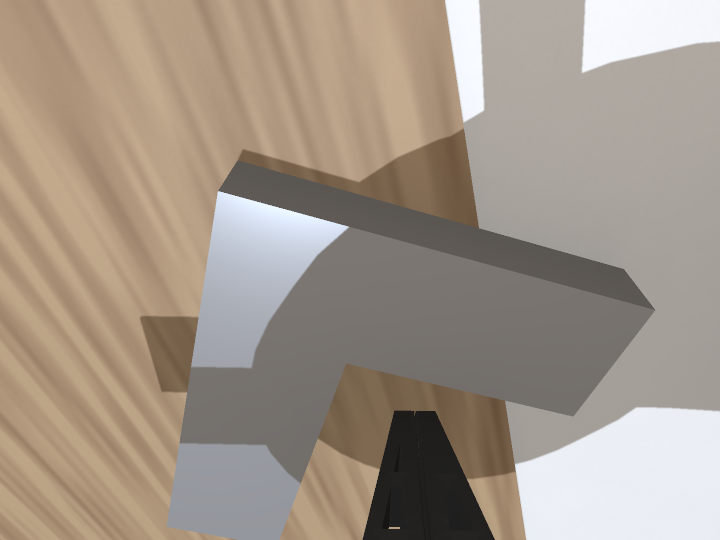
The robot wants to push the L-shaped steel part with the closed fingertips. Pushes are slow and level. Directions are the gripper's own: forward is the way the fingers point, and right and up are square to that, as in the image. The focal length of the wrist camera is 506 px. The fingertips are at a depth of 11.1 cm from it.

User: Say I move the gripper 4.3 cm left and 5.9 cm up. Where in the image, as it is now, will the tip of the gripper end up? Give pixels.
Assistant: [165, 168]

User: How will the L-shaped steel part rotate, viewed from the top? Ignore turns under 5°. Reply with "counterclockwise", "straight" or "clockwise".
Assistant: counterclockwise

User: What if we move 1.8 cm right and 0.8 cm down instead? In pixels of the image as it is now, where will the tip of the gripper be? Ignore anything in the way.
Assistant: [491, 450]
